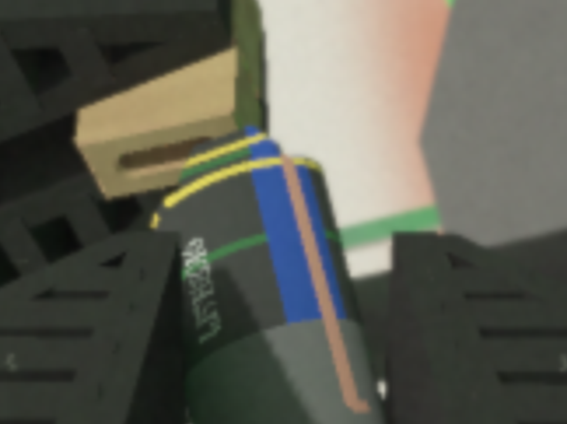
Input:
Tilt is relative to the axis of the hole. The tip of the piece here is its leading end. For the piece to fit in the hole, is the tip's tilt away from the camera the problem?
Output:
Yes
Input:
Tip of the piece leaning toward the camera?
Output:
No
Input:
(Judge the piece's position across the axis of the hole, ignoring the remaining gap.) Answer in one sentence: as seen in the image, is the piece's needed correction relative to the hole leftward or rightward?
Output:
Its needed correction is leftward.
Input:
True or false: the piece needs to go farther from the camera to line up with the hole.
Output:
True
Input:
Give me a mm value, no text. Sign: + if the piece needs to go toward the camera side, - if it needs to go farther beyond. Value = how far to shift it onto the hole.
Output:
-5.7
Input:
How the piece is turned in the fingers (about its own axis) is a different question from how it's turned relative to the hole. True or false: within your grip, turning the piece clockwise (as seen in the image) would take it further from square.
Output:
False
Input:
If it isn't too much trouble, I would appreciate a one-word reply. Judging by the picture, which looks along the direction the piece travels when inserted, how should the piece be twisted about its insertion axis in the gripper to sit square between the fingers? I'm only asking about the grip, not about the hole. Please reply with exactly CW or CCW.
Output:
CW
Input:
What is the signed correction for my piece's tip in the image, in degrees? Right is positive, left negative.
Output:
10°
